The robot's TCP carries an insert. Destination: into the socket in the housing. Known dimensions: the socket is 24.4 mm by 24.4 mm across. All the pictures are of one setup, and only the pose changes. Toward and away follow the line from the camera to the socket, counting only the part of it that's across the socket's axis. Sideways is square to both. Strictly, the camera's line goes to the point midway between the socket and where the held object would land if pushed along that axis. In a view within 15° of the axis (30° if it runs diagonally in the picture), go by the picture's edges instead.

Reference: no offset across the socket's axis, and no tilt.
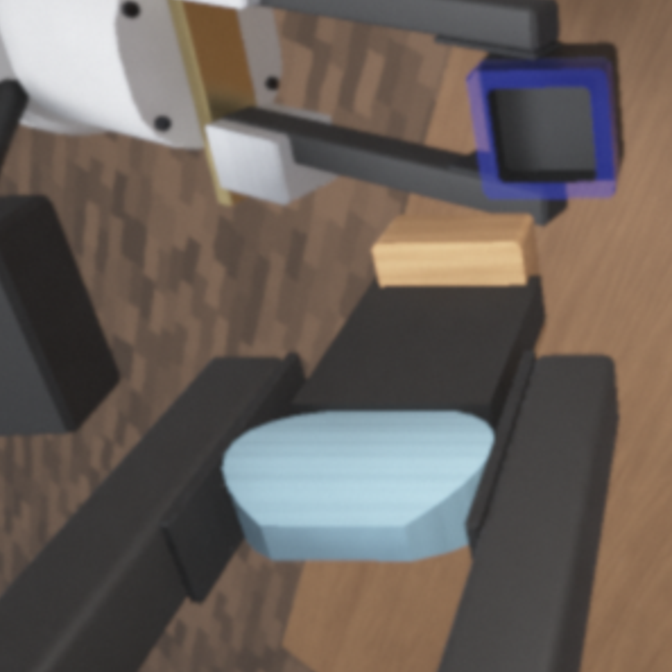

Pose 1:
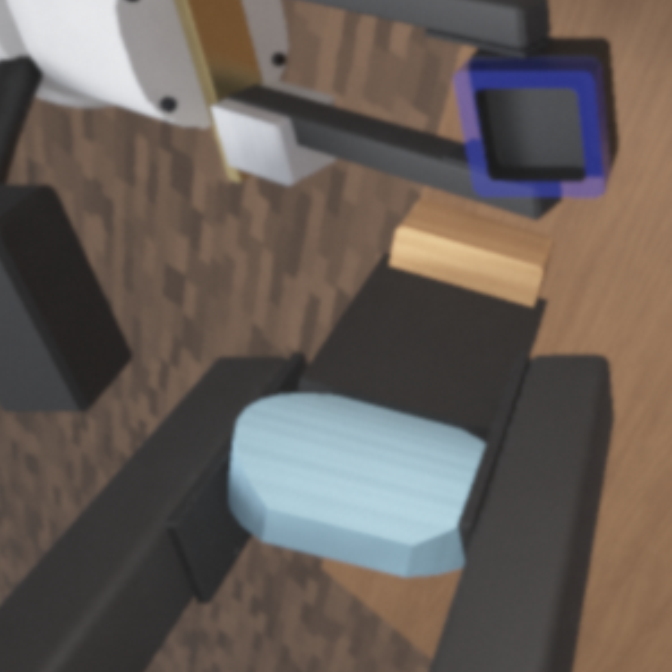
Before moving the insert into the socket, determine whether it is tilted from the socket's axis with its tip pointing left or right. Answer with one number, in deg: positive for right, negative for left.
-0.3

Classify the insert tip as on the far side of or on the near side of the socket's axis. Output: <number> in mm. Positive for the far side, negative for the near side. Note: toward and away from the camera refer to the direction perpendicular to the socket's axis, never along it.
-6

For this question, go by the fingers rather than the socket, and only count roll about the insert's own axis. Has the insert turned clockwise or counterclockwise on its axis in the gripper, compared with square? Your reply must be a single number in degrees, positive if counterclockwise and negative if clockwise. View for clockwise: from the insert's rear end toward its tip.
-19.9

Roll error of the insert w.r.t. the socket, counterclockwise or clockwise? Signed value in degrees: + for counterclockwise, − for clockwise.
-19.9

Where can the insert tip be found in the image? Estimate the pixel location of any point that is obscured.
(474,271)

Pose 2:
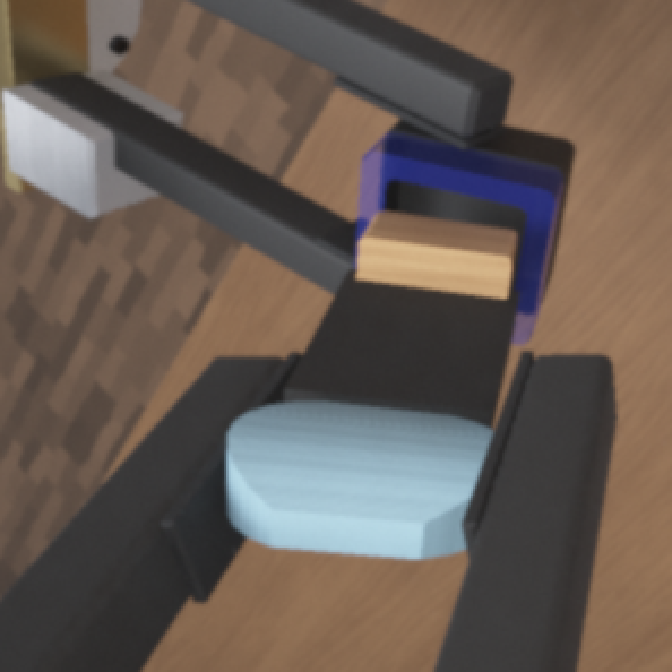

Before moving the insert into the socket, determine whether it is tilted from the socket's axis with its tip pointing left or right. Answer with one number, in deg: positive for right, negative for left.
-4.6

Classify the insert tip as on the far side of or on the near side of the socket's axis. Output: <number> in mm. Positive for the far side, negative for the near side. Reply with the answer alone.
+2

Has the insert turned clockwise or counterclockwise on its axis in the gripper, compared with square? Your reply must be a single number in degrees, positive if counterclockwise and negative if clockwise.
-13.5

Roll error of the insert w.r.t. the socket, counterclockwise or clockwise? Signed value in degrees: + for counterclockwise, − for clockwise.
+1.4

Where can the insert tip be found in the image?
(442,278)

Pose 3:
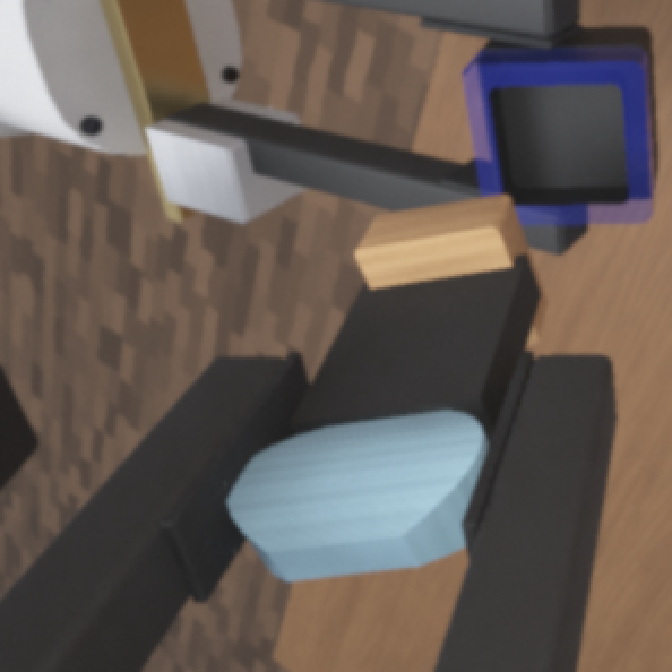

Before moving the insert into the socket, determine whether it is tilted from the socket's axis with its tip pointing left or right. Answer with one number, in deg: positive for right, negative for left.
-2.6

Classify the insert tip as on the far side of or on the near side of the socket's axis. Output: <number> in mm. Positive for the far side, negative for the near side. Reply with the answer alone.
+16

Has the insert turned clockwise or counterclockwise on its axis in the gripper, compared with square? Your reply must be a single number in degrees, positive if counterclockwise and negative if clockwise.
+9.1

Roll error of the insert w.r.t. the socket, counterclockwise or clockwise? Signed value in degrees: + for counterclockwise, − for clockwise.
+9.1

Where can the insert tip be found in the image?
(465,258)

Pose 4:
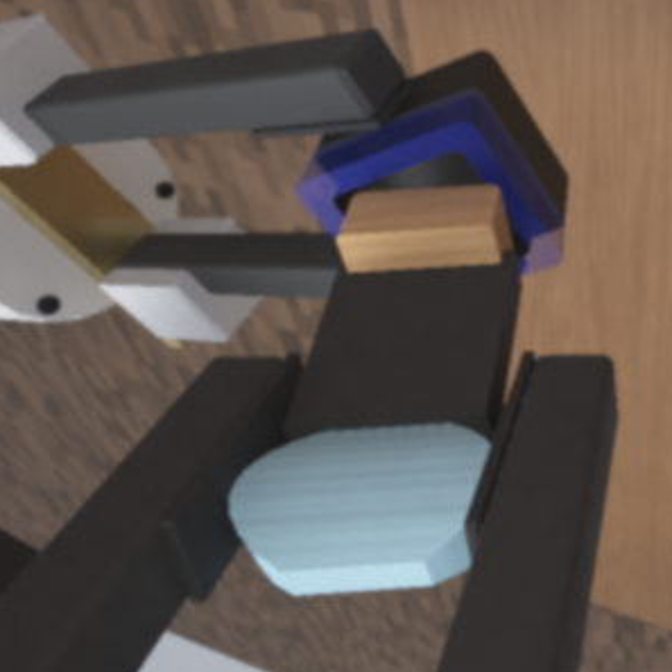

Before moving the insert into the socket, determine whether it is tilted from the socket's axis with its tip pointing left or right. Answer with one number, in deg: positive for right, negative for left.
-0.4

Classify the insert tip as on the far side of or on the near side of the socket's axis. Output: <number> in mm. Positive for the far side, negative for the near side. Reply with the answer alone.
+1

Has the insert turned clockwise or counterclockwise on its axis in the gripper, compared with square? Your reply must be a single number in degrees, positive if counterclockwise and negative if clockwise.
-0.5

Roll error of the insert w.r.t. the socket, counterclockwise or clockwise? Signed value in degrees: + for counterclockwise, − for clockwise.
-20.2

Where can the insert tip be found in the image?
(442,240)

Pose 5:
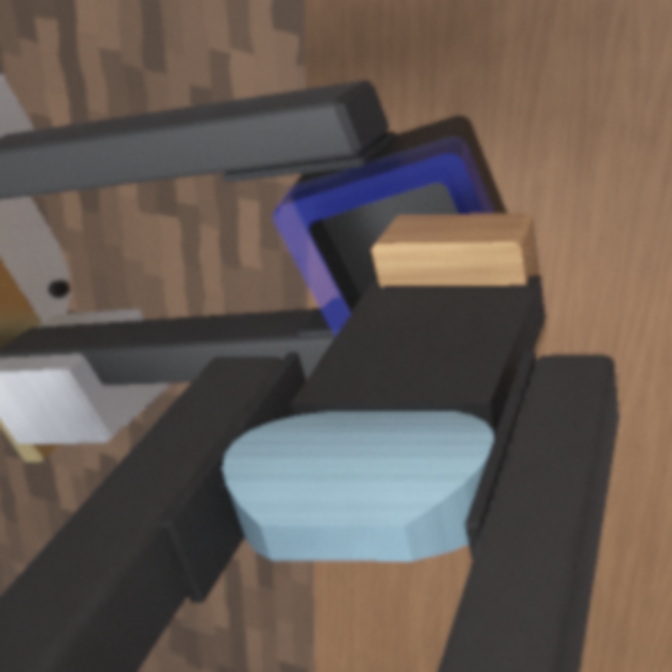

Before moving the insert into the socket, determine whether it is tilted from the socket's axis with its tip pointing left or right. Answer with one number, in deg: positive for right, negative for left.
+10.3

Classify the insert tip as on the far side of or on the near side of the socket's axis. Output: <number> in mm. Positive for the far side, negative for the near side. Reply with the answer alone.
-4

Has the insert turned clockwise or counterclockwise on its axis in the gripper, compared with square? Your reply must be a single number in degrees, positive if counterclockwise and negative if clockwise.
0.0

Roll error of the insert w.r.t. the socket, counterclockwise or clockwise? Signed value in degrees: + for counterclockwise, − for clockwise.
-13.2

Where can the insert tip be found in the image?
(474,271)

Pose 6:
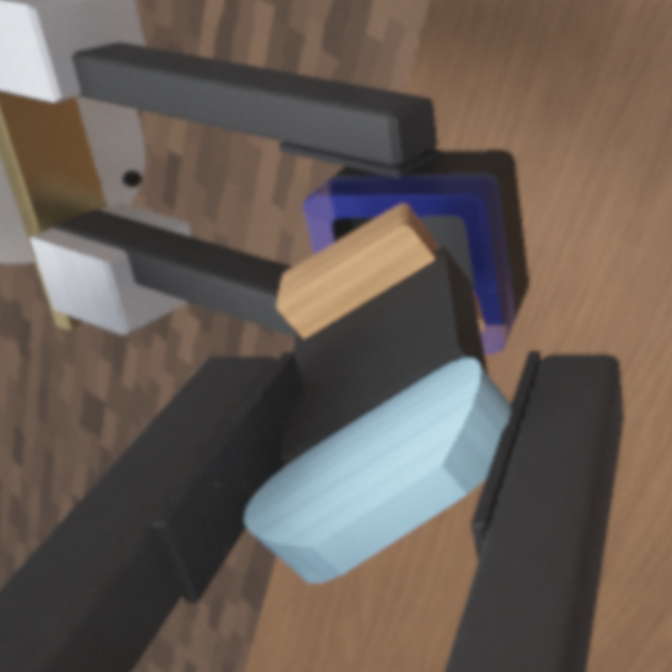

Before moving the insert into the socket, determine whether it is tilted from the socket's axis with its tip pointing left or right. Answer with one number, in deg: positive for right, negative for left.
-15.9

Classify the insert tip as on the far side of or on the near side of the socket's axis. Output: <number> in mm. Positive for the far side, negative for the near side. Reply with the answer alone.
-3

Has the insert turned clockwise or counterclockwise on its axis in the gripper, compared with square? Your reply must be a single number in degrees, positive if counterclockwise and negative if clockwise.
+24.8

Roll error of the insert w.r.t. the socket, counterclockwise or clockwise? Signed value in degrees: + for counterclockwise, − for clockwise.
+24.7

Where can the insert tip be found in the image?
(384,286)

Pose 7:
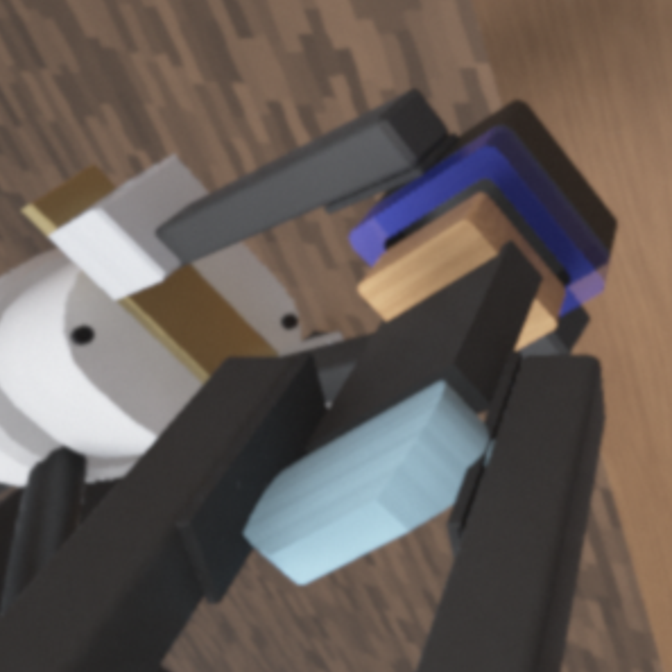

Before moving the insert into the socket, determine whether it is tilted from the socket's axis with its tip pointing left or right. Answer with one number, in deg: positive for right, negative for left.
0.0

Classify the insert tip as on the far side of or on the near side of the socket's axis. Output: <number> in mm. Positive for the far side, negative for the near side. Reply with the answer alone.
0

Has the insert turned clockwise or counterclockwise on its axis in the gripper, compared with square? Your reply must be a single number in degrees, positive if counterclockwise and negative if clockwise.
+31.7

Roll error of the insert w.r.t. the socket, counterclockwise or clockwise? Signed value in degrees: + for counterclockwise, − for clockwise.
0.0

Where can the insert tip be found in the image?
(475,271)
